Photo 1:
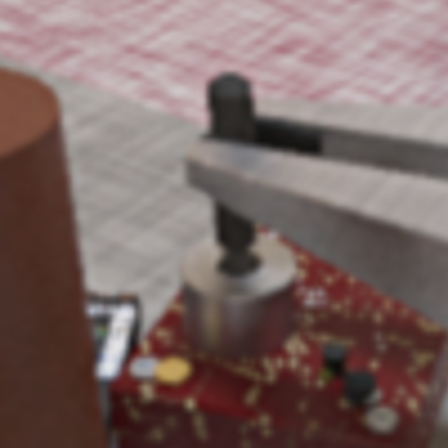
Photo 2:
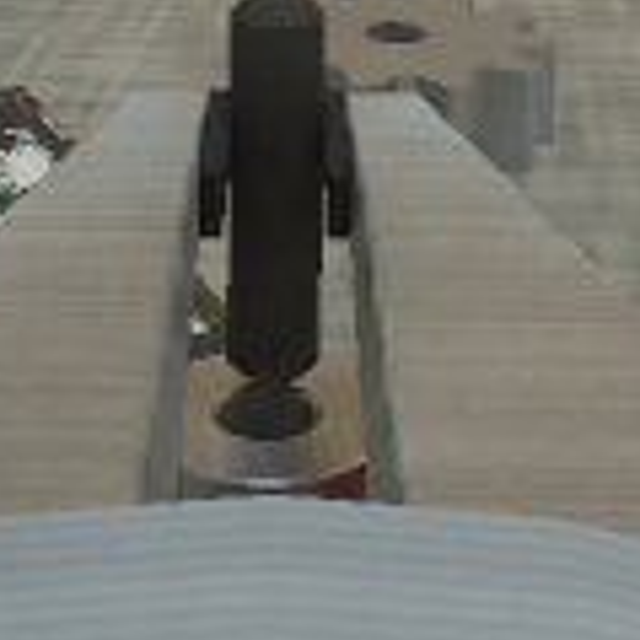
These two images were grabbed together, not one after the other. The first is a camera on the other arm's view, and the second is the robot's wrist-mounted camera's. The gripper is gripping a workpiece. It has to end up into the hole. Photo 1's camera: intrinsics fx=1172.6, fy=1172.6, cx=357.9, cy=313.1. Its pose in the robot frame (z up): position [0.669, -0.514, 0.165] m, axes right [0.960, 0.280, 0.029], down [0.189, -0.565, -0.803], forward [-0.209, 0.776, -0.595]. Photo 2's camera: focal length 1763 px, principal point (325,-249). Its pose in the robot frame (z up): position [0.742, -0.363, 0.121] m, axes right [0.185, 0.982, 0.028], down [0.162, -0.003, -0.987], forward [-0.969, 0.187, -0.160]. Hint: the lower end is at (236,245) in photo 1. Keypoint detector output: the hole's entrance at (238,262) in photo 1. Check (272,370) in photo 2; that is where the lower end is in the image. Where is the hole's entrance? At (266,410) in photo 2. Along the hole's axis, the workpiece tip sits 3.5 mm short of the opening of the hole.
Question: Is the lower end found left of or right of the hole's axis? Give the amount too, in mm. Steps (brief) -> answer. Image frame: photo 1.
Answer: Lower end at (236,245), hole at (238,262)
Gap along the axis ≈ 3.5 mm
Pushed straight in, it lands at (237,260)
Its miss has a component of 0.9 px left
Scale that way ≈ 5.18 px/mm
Offset = 0.9 / 5.18 = 0.2 mm
Final answer: Left, 0.2 mm
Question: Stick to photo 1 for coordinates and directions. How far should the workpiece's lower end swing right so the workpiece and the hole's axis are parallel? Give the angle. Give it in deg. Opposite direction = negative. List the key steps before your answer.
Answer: Lower end at (236,245)
30 mm back along its center line: (230,104)
If it were straight, that would be at (231,103)
The difference has a component of 0.7 px left
At about 5.68 px/mm, that's 0.7 / 5.68 = 0.1 mm
Its upper end leans asin(0.1 / 30) = 0° that way
Final answer: 0
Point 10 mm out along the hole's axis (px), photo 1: (236,218)
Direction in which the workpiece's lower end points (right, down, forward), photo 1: [-0.03, 0.80, 0.60]
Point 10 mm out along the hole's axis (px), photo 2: (269,306)
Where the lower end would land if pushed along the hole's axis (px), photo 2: (272,407)
